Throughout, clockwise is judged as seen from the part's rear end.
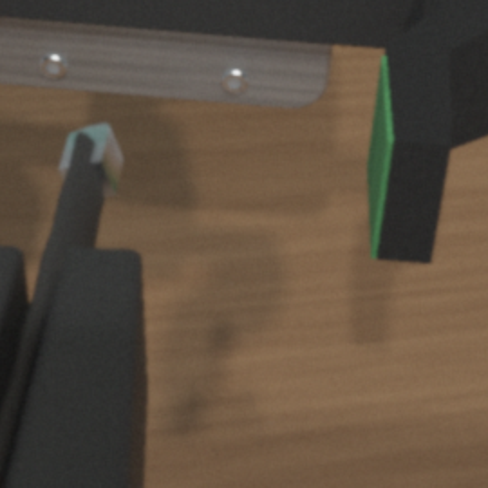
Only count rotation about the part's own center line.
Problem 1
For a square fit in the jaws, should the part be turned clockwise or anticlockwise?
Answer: Clockwise
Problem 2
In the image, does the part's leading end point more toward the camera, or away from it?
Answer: Away
